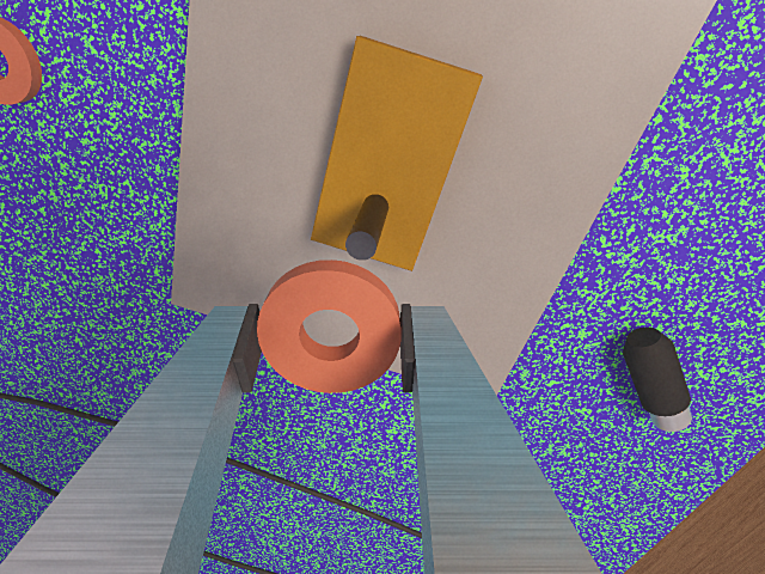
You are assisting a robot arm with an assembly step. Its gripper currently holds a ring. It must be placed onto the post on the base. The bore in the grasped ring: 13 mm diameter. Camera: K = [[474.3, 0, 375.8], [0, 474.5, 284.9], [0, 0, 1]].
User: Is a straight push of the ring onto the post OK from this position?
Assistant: No. Swing the ring's tail end 5.9° left and 5.2° away from the camera, pivoting on its leading end. Then slide it straight on.
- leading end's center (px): (331,322)
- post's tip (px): (360,246)
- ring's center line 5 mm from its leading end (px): (329,334)
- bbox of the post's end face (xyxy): [345, 231, 376, 260]
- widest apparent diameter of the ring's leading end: 137 px
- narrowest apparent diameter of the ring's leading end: 117 px
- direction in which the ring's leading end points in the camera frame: [0.00, -0.45, 0.90]
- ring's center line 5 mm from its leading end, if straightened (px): (326,335)
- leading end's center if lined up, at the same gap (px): (330,325)
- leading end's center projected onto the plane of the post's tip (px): (361,243)
